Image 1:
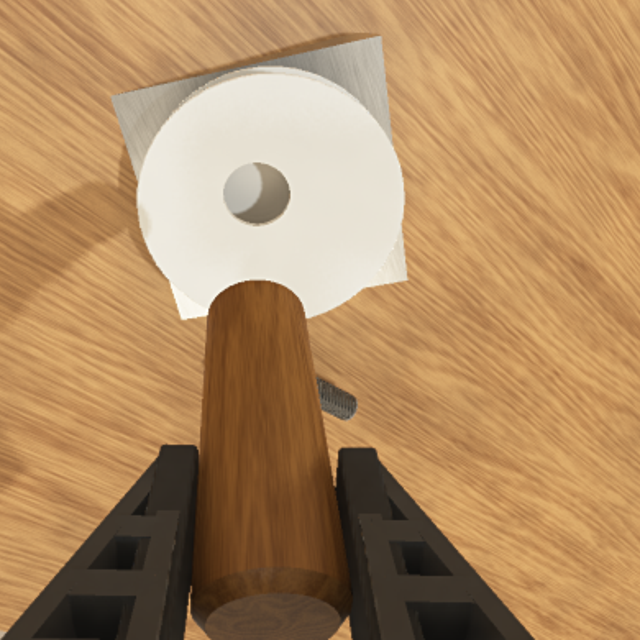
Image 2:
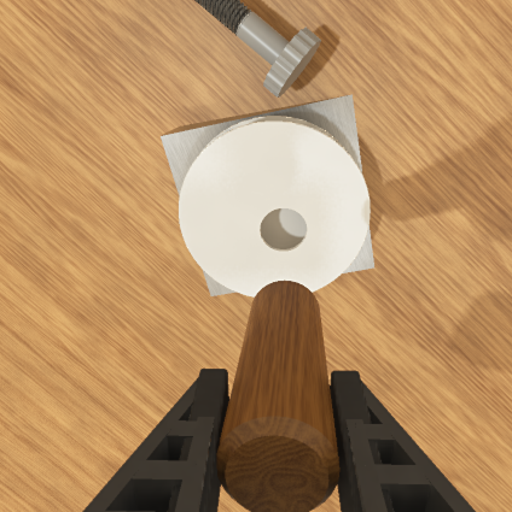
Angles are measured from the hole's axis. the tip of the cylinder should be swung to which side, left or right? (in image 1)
right
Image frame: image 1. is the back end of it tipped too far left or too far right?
right
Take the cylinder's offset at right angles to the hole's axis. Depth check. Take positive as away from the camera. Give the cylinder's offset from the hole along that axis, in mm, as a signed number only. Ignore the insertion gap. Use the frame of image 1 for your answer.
+2.6
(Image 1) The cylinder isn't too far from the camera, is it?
Yes, it is.
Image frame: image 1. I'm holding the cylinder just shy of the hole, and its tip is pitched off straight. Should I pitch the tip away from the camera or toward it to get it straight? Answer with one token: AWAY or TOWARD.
AWAY
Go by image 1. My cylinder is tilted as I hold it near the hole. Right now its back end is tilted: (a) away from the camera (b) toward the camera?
a
